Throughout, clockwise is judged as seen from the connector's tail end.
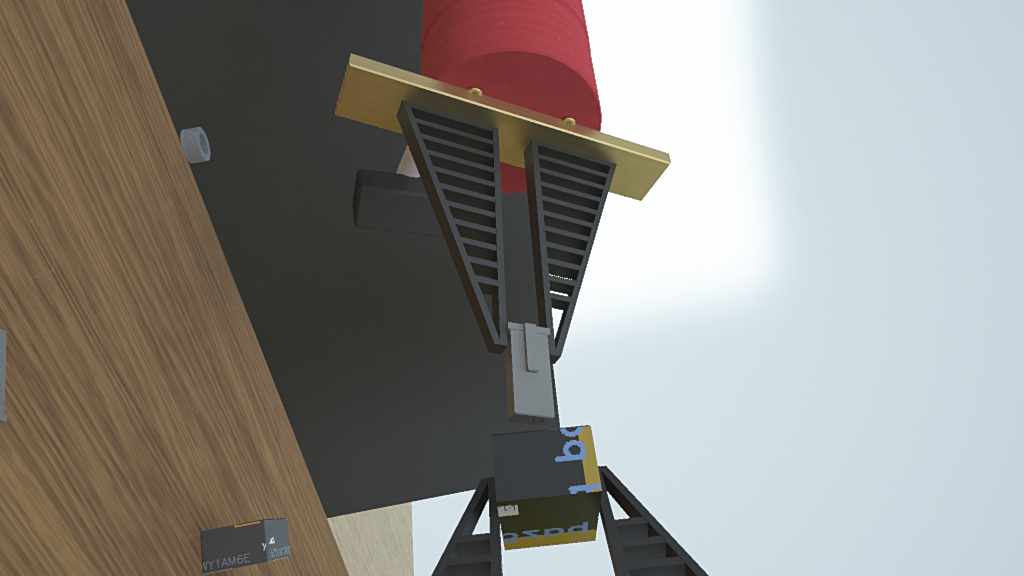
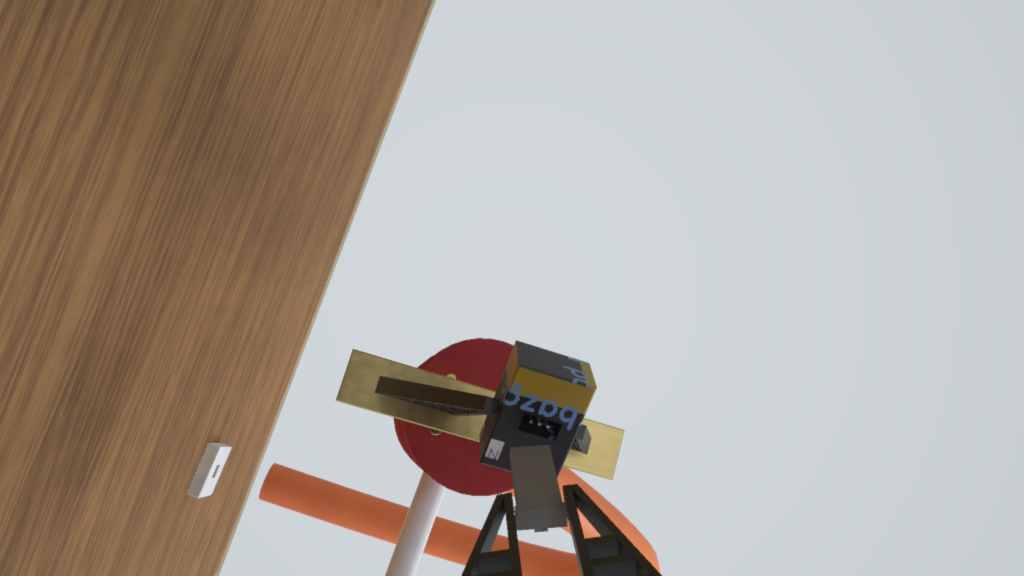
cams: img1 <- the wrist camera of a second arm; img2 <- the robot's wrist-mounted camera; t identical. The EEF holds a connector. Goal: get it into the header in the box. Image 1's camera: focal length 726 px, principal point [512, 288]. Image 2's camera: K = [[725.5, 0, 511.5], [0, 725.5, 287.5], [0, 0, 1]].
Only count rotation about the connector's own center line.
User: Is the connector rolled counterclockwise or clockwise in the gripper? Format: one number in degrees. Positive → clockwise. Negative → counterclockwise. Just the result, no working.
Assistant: 4
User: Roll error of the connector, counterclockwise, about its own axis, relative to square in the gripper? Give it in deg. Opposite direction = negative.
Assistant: -4
